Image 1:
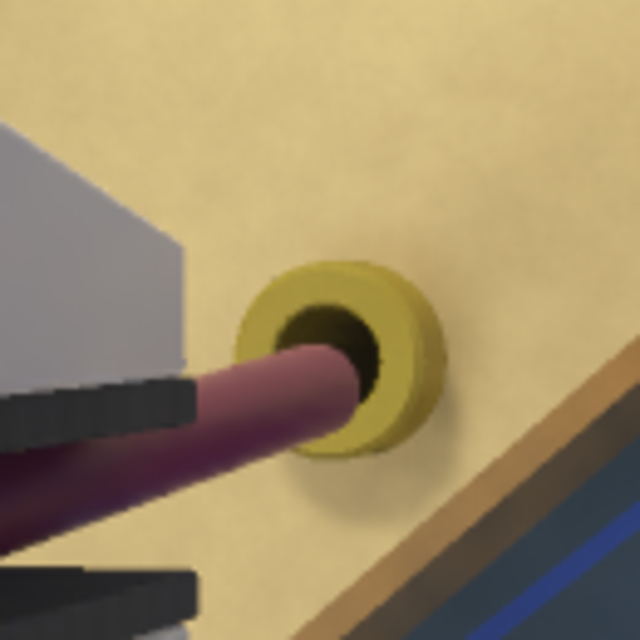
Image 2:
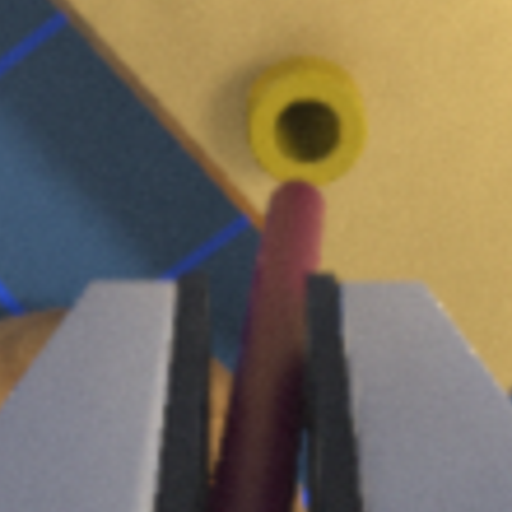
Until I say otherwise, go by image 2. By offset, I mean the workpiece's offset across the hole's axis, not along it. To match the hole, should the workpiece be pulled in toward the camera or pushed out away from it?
Pulled in
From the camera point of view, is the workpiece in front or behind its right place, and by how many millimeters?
Behind, 2.3 mm
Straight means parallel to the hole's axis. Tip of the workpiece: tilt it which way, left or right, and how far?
4° to the left
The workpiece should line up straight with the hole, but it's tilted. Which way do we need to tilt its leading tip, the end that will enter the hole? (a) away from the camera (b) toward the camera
b
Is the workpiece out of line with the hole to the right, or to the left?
left
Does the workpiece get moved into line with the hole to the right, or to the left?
right
